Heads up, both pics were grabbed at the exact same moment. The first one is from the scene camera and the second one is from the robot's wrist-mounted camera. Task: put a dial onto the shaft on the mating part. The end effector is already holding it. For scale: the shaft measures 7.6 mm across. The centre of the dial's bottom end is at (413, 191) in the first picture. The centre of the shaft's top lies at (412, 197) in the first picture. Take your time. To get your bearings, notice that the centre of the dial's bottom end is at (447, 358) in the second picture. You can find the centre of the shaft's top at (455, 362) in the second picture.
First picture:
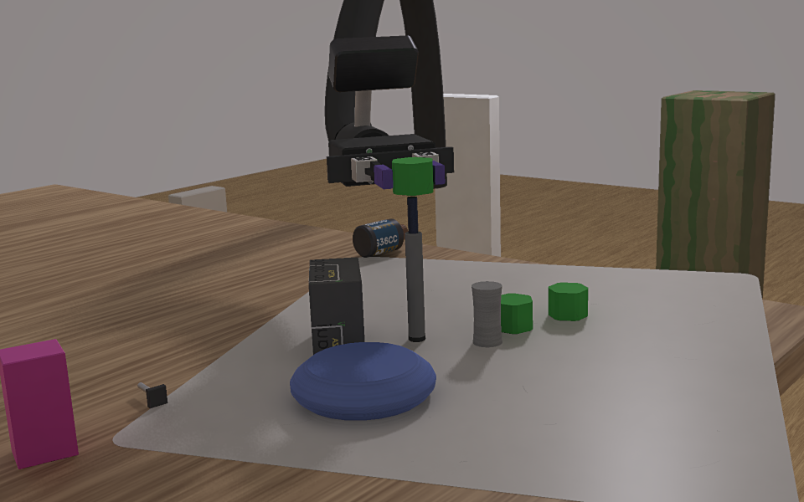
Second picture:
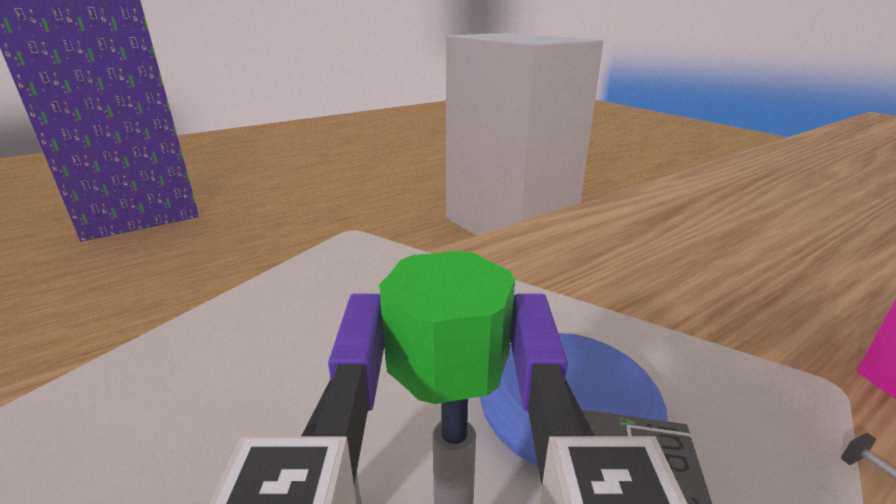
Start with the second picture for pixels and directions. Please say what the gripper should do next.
Shift the dial 1.9 mm to the right and 2.6 mm away from the viewer. Then slide it straight on.
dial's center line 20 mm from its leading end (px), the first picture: (412, 164)
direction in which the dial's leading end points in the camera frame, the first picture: [0.04, 0.97, 0.25]
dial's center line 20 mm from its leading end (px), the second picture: (447, 293)
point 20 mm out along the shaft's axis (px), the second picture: (455, 299)
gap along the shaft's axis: 3.5 mm
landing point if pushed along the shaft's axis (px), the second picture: (447, 369)
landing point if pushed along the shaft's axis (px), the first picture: (413, 196)
